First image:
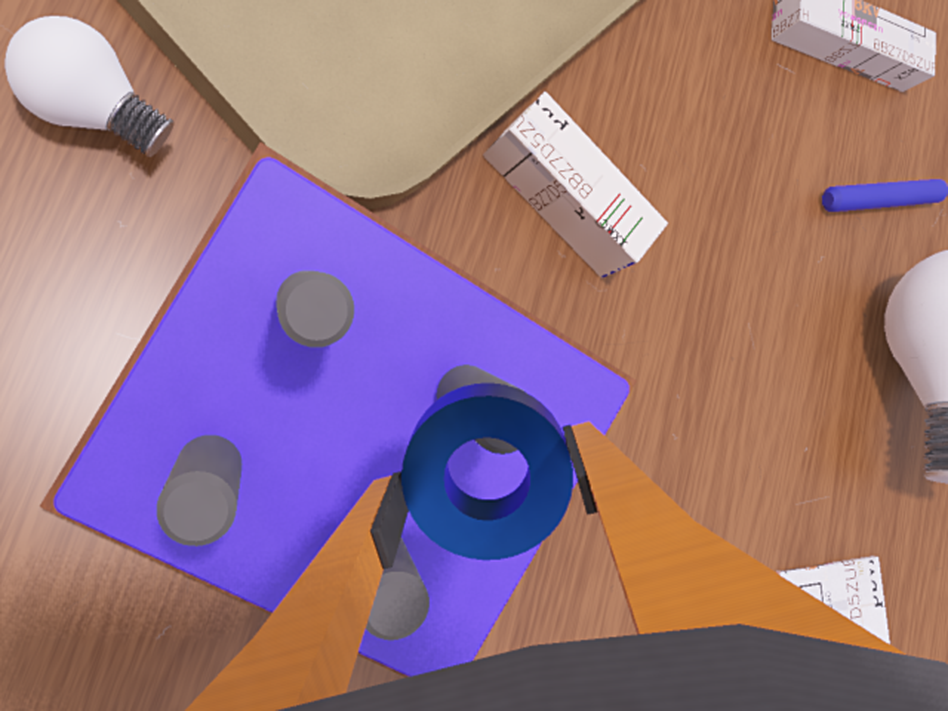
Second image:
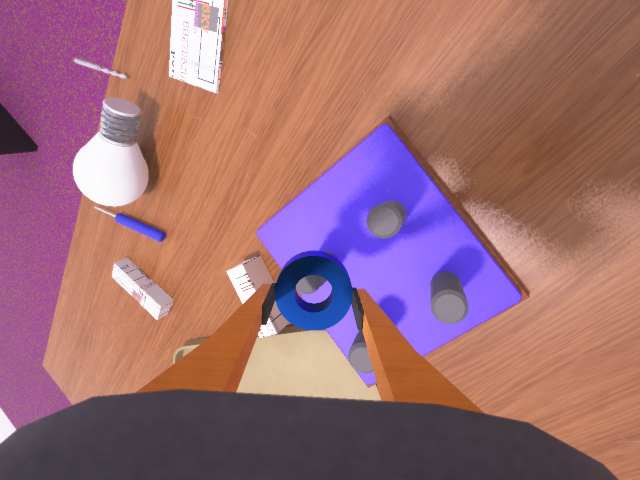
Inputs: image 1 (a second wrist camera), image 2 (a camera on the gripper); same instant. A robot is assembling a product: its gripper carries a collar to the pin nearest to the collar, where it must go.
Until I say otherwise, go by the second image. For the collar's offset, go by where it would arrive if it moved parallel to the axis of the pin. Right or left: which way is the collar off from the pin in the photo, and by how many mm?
Right, 9 mm
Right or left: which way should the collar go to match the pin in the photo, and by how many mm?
Left, 9 mm
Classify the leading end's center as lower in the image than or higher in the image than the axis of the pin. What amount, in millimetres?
2 mm higher
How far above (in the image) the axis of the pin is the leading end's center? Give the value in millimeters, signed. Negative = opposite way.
+2
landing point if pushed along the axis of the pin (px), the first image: [469, 444]
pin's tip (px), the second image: [304, 279]
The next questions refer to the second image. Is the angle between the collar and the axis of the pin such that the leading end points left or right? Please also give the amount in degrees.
16.1° left
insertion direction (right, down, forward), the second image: [0.31, -0.15, 0.94]
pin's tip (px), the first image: [506, 421]
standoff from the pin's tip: 15 mm
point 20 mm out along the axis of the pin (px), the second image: [289, 290]
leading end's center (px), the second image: [314, 285]
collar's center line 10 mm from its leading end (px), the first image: [487, 477]
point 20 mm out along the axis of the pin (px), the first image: [535, 440]
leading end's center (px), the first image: [487, 461]
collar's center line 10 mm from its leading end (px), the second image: [313, 293]
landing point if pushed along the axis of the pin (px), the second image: [323, 277]
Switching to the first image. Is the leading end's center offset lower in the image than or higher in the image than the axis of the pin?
lower
